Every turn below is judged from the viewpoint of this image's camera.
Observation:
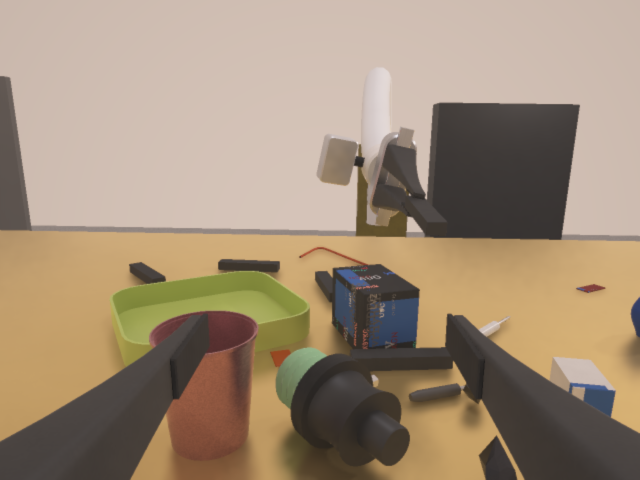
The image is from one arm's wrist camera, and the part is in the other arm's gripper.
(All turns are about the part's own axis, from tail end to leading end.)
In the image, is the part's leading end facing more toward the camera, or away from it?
Toward
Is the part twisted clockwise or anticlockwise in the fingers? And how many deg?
11° anticlockwise
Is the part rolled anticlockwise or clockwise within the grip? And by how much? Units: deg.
11° anticlockwise
